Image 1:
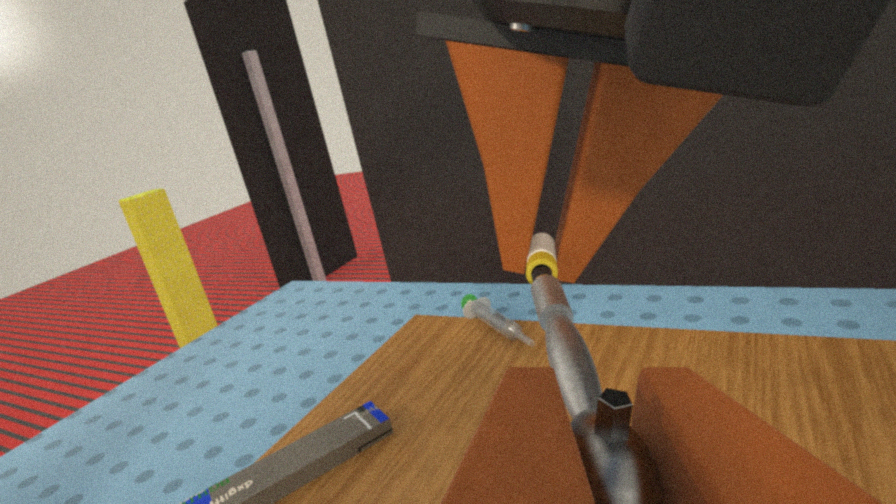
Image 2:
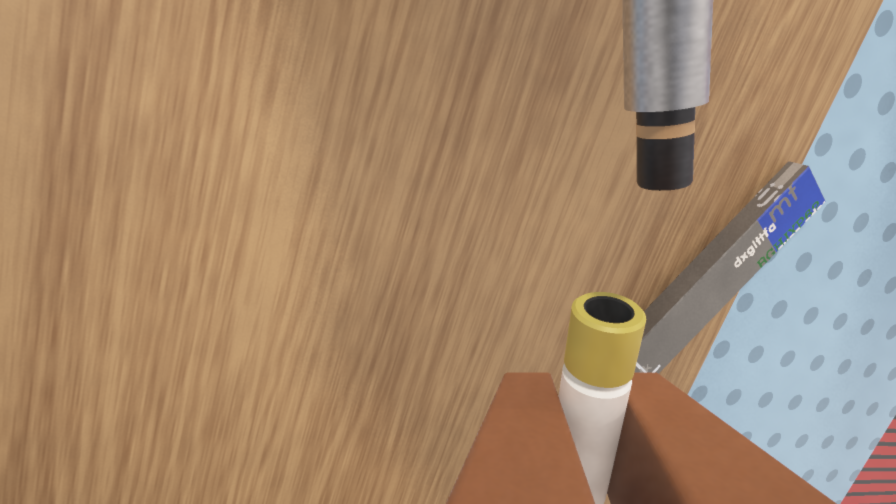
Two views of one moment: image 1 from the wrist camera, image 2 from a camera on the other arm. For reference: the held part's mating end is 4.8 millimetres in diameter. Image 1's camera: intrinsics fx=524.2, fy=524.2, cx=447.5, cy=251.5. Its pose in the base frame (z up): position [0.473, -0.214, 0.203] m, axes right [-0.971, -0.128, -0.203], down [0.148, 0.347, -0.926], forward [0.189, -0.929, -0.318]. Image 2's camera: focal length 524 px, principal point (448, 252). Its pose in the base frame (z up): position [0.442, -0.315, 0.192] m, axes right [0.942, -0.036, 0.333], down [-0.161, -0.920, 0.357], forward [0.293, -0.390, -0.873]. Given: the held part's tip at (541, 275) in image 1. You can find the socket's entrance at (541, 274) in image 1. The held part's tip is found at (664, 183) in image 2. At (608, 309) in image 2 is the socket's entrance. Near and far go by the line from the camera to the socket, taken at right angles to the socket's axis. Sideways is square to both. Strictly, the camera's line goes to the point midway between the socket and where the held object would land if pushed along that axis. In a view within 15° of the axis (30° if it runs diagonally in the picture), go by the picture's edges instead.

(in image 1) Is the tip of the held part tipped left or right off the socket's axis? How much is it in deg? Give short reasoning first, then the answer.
Tip at (541, 275)
50 mm back along its center line: (590, 420)
If it were straight, that would be at (542, 384)
The difference has a component of 48.0 px right
At about 7.13 px/mm, that's 48.0 / 7.13 = 6.7 mm
Its rear end leans asin(6.7 / 50) = 8° that way, so its tip points left
So: Left, 8°

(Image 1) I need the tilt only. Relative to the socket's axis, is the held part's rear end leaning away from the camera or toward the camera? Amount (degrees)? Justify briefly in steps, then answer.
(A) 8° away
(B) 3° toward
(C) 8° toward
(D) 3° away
If it were straight, the held part would be seen about 18° from end-on
It's seen about 26° from end-on
Its rear end leans 26 - 18 = 8° away from the camera, so its tip points toward the camera
So: A

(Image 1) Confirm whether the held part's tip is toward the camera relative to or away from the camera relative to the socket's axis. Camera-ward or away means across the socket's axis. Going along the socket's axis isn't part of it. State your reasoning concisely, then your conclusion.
Image 1: tip at (541, 275), socket at (541, 274)
Image 2: tip at (664, 183), socket at (608, 309)
Let g be the gap along the axis, d the offset away from image 1's camera, and s the offset to the right in image 1
s ≈ 0.0 mm
In image 1 it looks 0.3 mm out along the axis: 0.31 g + 0.95 d = 0.3
In image 2 it looks 12.3 mm out along the axis: 0.85 g + 0.44 d - 0.28 s = 12.3
Solving: g = 17.2 mm, d = -5.3 mm
So: Toward
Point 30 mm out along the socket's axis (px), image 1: (542, 317)
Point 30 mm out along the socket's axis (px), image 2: (661, 24)
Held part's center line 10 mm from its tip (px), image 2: (665, 68)
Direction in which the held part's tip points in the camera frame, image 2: [0.14, 0.92, 0.37]
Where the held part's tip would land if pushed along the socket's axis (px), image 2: (631, 335)
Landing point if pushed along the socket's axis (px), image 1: (541, 255)
